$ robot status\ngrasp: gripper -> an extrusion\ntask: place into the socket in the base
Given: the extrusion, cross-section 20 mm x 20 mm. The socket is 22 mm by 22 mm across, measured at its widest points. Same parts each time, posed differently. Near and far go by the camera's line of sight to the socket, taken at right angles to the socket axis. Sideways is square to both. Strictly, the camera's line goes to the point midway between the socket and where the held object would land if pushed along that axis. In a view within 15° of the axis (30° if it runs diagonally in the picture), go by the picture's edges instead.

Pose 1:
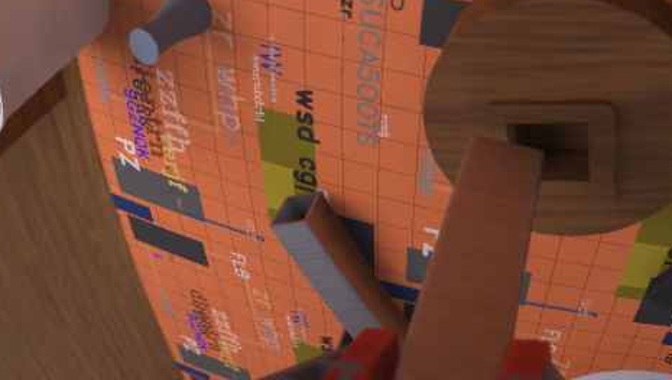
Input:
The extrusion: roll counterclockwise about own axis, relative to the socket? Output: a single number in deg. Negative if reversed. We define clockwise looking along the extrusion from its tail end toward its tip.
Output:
-15
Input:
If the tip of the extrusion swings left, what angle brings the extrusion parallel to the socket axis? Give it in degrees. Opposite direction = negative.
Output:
1
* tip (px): (502, 170)
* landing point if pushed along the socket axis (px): (512, 127)

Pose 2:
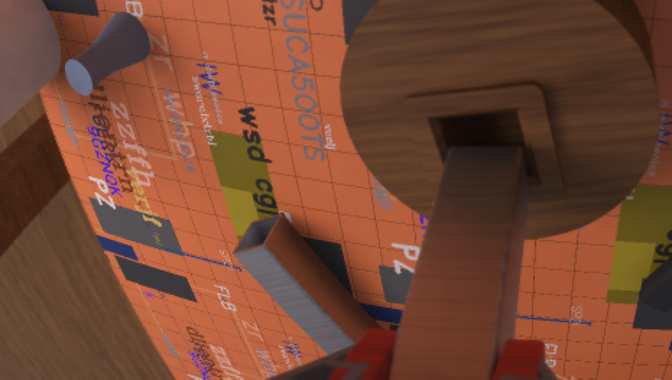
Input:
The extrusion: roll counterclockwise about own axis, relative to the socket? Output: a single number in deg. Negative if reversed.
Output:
-7
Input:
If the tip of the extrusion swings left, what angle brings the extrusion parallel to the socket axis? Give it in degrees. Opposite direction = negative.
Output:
-2
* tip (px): (489, 176)
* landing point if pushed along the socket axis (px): (490, 170)

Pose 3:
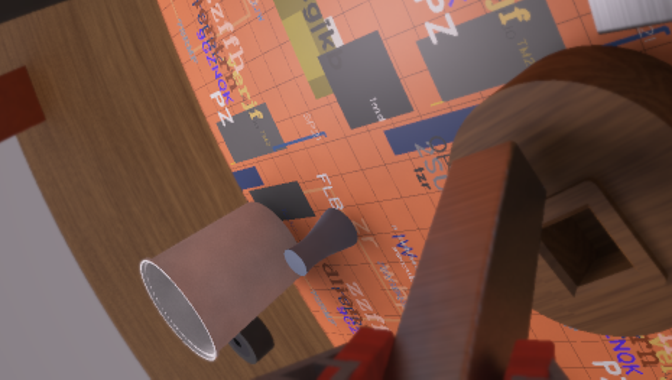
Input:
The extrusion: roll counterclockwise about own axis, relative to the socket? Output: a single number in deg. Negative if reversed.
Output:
-15
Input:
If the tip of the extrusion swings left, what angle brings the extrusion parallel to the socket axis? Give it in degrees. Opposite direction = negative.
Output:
-21
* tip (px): (499, 178)
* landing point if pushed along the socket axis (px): (509, 167)

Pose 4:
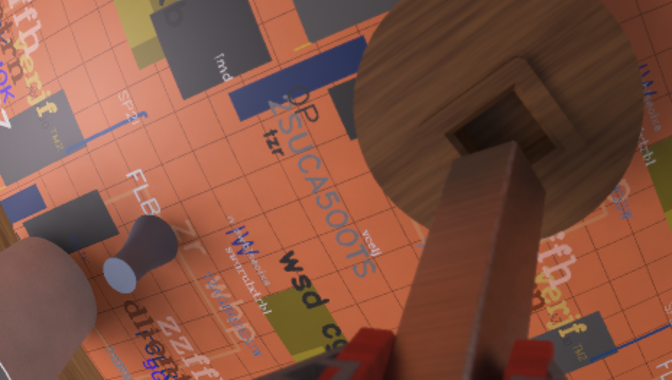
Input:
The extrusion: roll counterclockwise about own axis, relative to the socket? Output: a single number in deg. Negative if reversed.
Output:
-10
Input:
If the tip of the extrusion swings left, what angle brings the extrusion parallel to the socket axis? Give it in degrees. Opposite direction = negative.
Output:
16
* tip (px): (499, 178)
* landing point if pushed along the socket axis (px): (495, 160)

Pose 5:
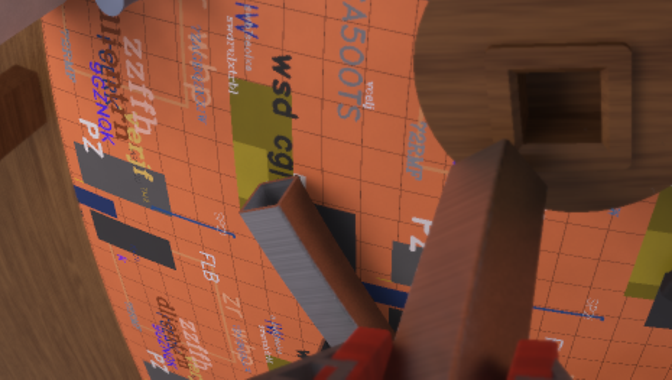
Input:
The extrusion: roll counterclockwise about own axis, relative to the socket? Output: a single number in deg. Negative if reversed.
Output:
31
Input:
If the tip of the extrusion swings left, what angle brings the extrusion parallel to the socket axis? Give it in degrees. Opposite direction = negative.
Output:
1
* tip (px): (498, 178)
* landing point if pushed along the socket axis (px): (501, 164)

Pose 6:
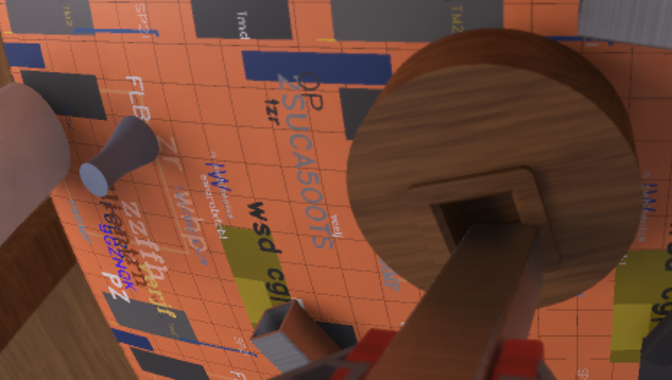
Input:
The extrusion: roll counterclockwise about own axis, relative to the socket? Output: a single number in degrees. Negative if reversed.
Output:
-11
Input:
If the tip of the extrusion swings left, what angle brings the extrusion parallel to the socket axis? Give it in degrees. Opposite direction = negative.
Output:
7
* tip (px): (507, 256)
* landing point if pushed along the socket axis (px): (508, 246)

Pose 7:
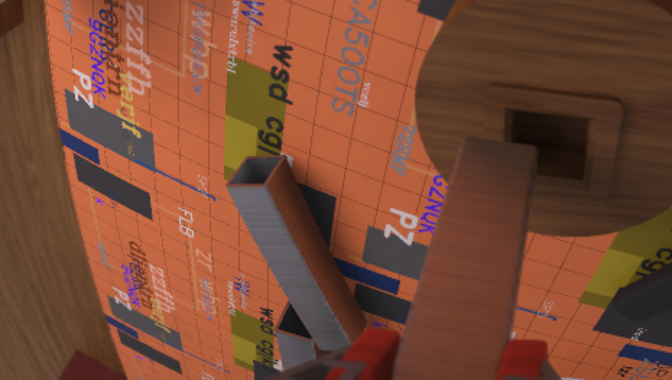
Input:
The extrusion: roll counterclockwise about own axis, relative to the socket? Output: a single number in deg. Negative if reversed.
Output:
-1
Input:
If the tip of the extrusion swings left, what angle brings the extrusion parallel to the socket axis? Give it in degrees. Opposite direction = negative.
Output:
0
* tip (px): (498, 169)
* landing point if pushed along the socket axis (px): (505, 144)

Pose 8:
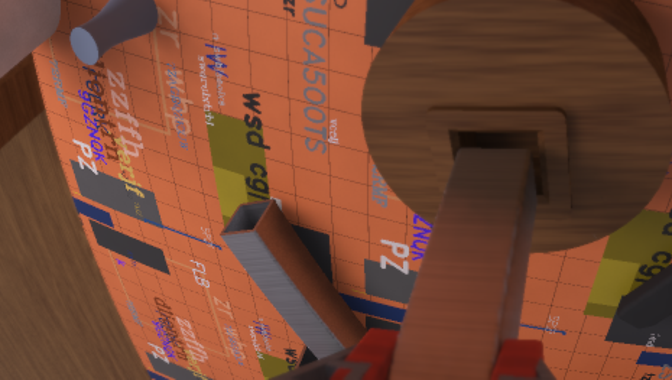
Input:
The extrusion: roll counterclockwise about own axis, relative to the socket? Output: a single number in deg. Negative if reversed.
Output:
0
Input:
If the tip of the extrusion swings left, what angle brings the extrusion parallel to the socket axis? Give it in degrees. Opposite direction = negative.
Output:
0
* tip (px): (498, 178)
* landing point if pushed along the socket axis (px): (500, 168)
